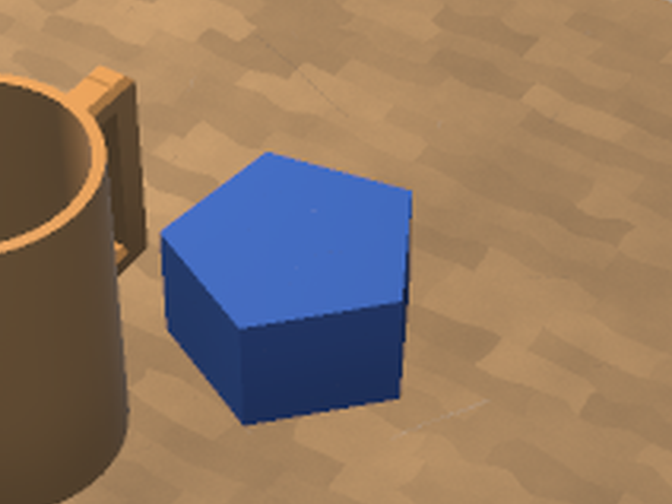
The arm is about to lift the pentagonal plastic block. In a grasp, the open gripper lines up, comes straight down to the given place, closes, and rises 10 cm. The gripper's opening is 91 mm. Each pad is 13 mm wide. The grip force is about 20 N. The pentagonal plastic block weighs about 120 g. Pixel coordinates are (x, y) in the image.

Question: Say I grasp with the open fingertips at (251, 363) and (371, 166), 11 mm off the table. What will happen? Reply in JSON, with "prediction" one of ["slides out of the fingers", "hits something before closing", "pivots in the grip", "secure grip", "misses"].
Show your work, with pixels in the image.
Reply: Way in: a finger hits the pentagonal plastic block at (270, 299).
Answer: {"prediction": "hits something before closing"}
